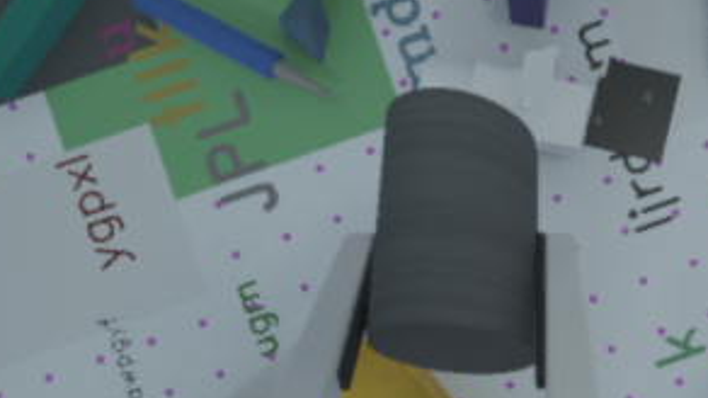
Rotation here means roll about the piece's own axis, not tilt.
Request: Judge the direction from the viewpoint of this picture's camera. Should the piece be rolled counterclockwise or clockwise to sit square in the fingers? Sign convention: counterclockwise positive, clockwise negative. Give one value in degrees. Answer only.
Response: -24
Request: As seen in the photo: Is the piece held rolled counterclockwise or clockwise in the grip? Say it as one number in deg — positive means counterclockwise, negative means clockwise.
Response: 24
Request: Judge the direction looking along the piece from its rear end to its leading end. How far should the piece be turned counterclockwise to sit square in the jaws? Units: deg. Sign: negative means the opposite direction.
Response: -24
